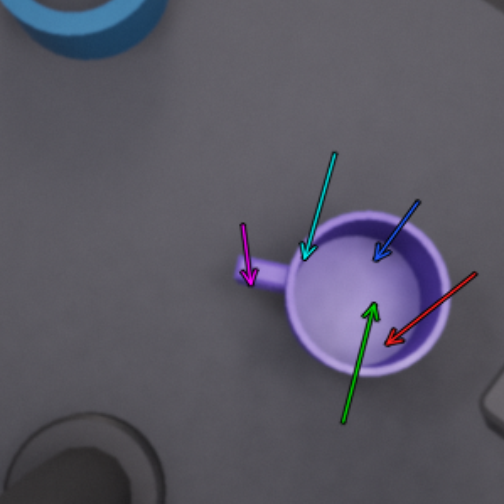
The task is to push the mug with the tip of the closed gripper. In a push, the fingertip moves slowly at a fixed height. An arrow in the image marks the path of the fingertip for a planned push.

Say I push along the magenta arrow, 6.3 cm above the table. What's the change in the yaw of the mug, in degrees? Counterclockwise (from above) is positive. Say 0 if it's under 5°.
16
